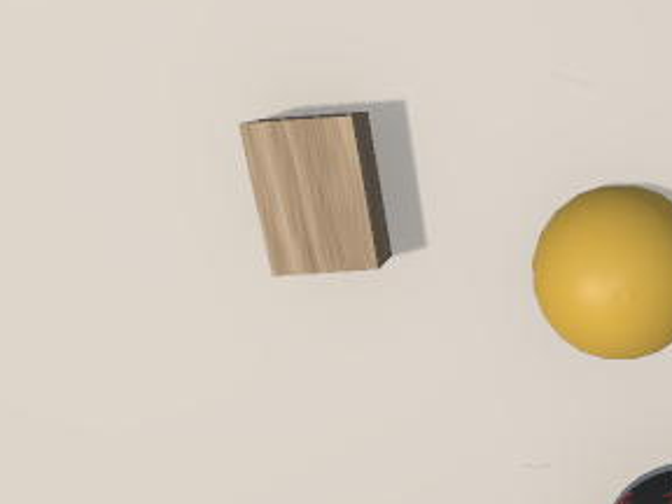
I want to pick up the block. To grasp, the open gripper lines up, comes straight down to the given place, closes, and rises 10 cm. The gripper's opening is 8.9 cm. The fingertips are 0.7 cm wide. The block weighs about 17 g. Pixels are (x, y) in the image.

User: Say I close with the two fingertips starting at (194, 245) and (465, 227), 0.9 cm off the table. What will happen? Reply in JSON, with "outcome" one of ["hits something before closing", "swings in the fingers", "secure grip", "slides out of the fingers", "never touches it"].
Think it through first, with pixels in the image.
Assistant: Way in: clear.
The fingers overlap it by 0.9 cm from their tips.
Width at the pads: 3.3 cm
Once gripped, the pads press on it head-on.
Weight: about 17 g
Center of mass: (320, 194), 1.4 cm horizontally from the middle of where it's gripped
The pads can hold that.
Answer: {"outcome": "secure grip"}
